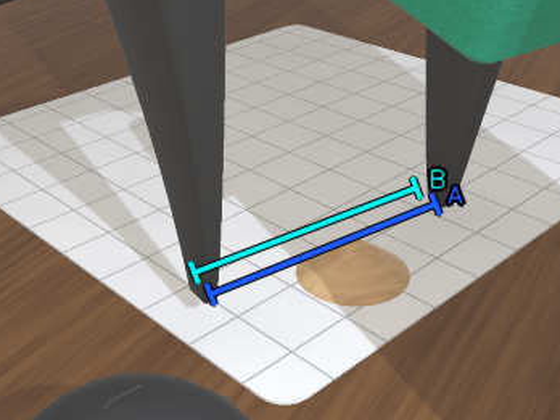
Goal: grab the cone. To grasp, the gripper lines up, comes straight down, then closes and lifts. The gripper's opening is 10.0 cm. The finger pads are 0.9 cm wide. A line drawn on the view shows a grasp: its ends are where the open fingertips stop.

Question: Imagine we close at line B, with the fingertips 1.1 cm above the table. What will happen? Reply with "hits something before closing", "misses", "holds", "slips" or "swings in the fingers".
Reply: misses
